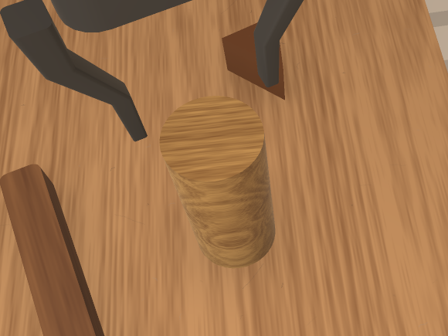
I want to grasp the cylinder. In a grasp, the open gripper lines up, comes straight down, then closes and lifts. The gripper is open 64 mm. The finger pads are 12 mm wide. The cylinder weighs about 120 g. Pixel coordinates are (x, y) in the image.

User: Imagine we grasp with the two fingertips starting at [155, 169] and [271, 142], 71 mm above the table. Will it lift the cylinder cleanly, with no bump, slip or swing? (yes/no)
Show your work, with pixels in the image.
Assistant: Way in: clear.
The fingers overlap it by 33 mm from their tips.
Width at the pads: 47 mm
Once gripped, the pads press on it about 15° from head-on.
Weight: about 120 g
Center of mass: [225, 191], 12 mm horizontally from the middle of where it's gripped
The pads can hold that.
Answer: yes
